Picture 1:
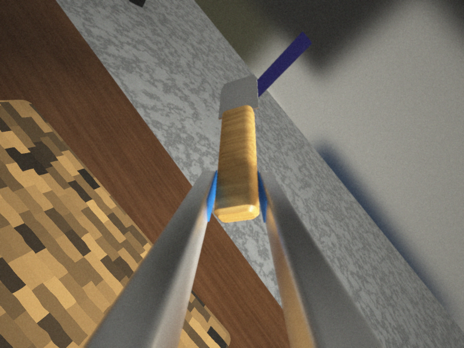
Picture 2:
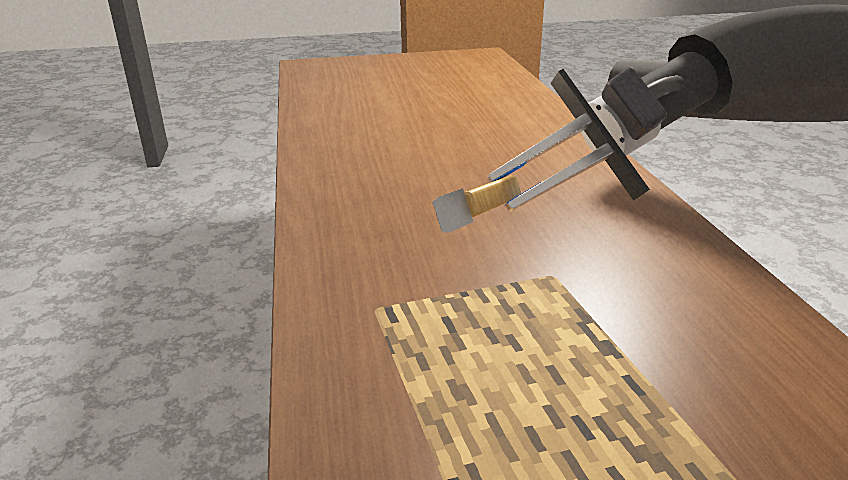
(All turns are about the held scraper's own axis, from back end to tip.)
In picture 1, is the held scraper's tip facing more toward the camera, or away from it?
Away
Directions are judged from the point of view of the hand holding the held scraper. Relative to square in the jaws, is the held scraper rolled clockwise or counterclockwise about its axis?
Counterclockwise
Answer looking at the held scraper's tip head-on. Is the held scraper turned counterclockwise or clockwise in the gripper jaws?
Clockwise
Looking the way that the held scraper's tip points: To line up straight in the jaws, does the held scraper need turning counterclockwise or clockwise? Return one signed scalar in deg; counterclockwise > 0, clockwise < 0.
-20
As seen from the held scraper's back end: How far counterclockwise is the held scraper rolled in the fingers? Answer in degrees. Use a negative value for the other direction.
20
